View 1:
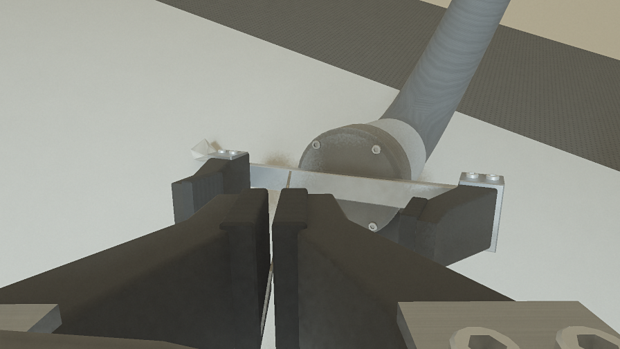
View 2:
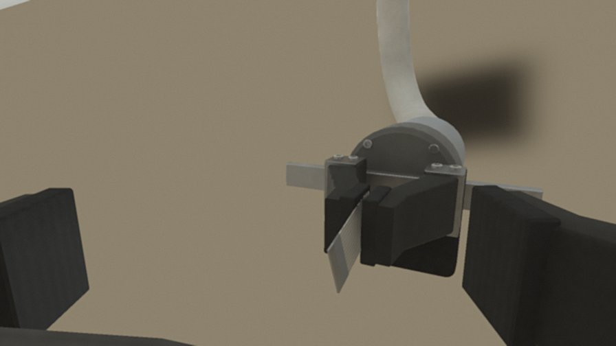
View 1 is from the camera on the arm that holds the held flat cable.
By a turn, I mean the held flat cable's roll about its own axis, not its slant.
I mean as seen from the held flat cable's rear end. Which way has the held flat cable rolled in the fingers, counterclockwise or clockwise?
Clockwise
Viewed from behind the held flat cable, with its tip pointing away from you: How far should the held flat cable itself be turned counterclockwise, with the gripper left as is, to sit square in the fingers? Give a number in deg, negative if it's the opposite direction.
10
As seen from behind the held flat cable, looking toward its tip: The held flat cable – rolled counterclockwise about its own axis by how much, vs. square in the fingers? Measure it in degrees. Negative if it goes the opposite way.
-10
